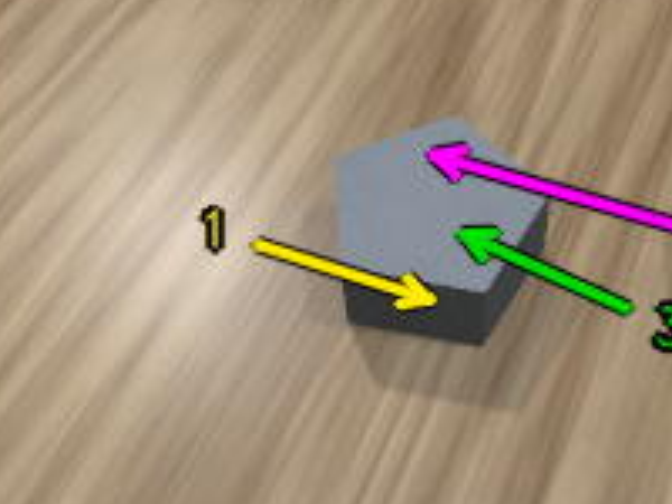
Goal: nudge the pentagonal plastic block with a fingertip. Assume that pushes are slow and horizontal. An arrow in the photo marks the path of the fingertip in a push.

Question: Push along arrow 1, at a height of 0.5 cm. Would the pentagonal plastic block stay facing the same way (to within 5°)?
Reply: No
